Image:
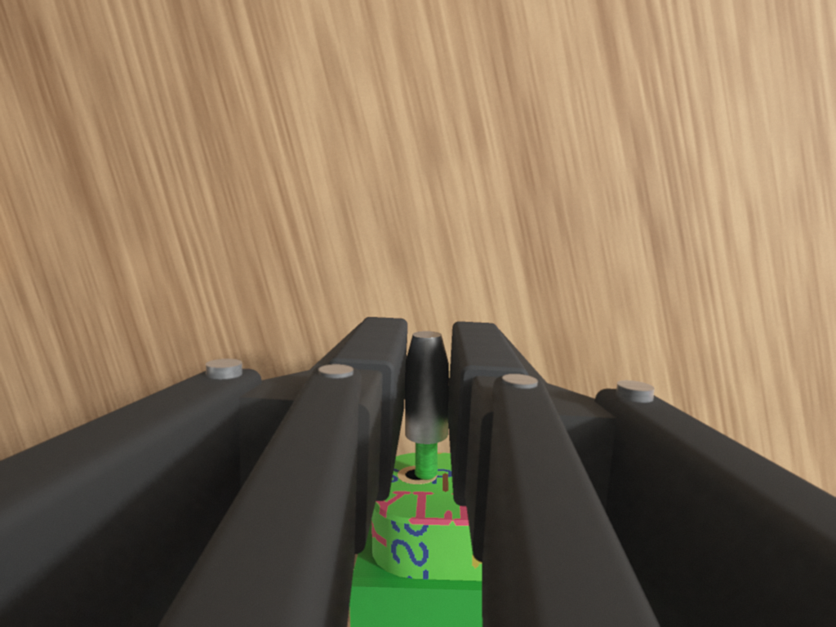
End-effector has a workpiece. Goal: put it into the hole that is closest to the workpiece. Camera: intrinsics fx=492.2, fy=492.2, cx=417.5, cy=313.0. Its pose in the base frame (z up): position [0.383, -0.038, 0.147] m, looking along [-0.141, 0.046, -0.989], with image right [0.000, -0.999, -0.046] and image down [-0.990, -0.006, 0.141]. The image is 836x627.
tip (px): [426, 476]
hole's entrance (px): [417, 474]
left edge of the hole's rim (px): [404, 474]
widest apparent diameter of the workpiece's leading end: 16 px
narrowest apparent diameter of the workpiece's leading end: 8 px
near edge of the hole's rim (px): [417, 480]
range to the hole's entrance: 12.9 cm
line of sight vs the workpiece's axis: 61°
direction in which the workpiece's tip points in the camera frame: [0.00, 0.98, 0.19]

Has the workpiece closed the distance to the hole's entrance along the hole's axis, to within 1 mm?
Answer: yes
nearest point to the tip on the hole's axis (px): [417, 473]
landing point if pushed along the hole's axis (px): [426, 477]

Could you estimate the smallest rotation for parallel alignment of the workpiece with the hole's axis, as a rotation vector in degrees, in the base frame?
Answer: [0, 3, 0]

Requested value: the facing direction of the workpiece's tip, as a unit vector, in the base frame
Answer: [-1.00, 0.01, -0.05]

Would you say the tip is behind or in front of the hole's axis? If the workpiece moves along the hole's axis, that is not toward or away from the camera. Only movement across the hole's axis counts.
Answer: in front

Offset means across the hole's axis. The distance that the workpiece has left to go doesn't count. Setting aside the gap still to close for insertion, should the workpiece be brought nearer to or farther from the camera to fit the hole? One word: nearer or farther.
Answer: farther

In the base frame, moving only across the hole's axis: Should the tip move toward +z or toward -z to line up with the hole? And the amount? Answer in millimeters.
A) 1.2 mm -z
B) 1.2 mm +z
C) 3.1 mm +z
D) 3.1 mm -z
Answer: A

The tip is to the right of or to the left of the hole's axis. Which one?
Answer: right

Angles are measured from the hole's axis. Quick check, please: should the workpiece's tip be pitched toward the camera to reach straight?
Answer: Yes

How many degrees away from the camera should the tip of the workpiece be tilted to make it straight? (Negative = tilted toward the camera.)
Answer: -3°
